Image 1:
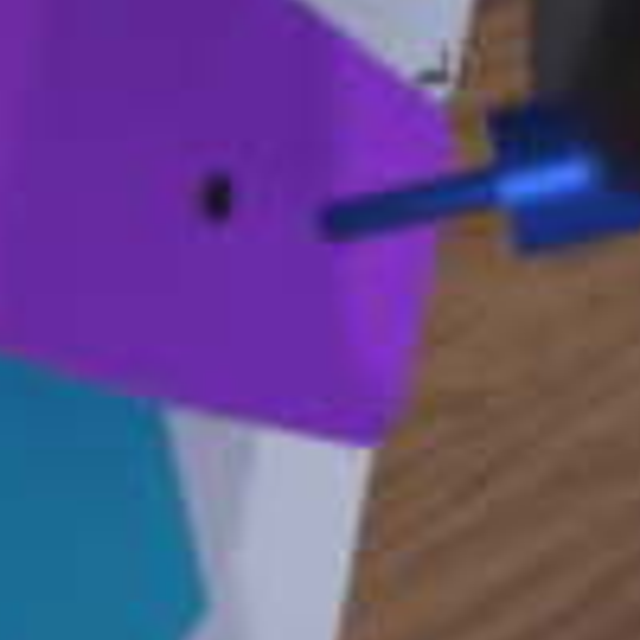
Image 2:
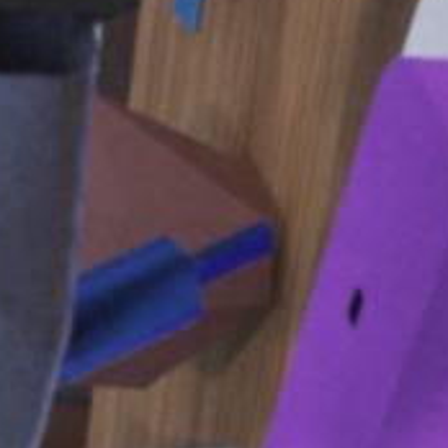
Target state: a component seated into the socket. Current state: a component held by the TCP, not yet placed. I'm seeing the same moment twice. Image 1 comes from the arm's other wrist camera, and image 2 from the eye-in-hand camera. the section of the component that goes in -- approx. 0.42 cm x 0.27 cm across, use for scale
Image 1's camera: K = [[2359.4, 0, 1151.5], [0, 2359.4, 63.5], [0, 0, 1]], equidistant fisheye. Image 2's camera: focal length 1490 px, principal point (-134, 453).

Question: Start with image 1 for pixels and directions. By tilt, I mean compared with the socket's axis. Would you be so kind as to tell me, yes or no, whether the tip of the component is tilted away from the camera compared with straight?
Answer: No
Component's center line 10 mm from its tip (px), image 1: (462, 193)
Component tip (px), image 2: (266, 236)
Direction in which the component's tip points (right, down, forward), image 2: [0.89, -0.43, 0.19]
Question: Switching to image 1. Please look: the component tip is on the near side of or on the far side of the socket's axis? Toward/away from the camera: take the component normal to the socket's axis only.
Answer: Near side
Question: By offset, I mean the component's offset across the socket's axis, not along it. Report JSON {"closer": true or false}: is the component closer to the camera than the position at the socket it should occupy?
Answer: {"closer": true}
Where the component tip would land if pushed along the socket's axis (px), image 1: (162, 196)
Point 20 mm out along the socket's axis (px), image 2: (194, 299)
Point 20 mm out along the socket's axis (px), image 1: (463, 243)
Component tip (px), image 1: (322, 226)
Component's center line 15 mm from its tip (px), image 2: (160, 286)
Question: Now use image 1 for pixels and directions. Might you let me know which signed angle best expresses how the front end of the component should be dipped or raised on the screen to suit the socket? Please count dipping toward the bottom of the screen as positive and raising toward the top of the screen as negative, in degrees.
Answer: -23°
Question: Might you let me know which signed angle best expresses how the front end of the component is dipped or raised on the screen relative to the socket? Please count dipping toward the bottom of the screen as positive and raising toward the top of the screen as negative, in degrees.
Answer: +23°
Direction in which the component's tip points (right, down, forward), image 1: [-0.94, 0.22, -0.26]
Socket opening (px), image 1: (218, 198)
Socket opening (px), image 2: (355, 307)
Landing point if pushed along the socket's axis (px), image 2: (371, 241)
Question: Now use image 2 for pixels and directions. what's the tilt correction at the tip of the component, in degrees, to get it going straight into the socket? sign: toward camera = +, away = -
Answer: +14°
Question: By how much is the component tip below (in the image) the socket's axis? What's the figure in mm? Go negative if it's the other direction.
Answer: -8
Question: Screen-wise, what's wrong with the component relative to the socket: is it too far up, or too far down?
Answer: It's too far up on the screen.
